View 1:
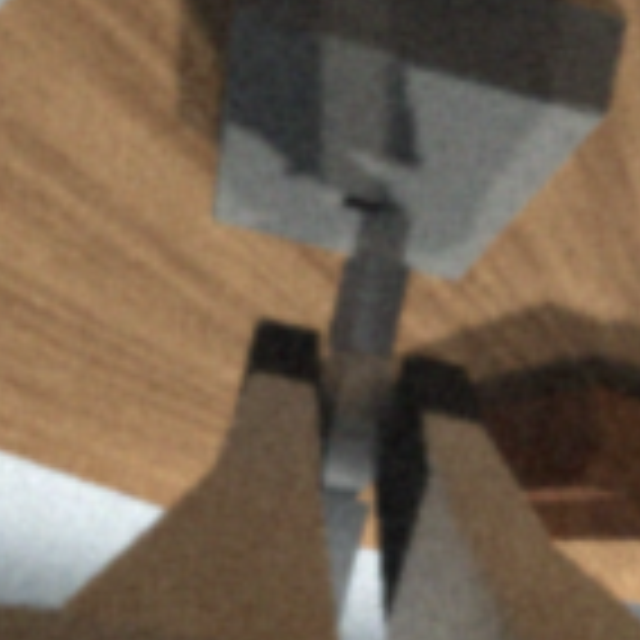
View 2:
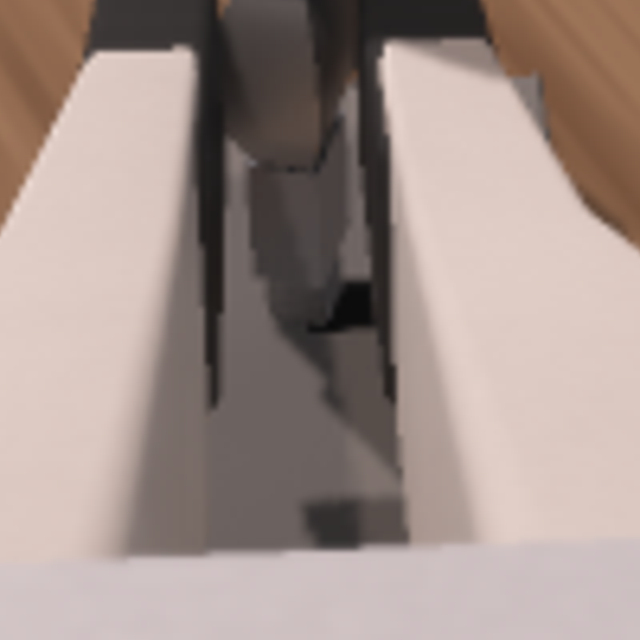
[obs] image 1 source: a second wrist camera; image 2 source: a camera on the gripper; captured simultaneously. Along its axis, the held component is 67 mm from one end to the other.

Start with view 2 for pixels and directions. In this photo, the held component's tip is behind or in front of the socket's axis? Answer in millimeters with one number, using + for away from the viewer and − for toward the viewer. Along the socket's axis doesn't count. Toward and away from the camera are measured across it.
0.0
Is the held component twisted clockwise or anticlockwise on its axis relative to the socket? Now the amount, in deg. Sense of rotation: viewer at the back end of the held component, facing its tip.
Can't tell exactly from this view: somewhere between 32° clockwise and 2° anticlockwise. A closer look or another angle would help.
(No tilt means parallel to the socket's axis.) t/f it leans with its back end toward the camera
false
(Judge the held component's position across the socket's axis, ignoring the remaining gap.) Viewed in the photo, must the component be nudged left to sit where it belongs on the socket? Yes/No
No
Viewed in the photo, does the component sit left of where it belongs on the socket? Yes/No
Yes
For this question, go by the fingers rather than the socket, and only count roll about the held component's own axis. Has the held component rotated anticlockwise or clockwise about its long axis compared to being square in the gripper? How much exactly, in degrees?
Hard to tell from this view: somewhere between 36° clockwise and 2° clockwise. I'd look again from closer, or from another side.
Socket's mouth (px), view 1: [364, 205]
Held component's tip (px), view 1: [387, 215]
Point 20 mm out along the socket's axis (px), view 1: [329, 369]
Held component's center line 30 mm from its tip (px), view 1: [335, 462]
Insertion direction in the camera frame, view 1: [0.21, -0.98, 0.06]
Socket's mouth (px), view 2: [342, 305]
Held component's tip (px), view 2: [305, 303]
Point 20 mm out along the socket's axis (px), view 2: [338, 121]
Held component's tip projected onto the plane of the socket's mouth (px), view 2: [305, 306]
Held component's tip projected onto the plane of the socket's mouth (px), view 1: [388, 211]
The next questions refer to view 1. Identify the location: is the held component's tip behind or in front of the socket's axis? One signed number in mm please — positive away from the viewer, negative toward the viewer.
0.2
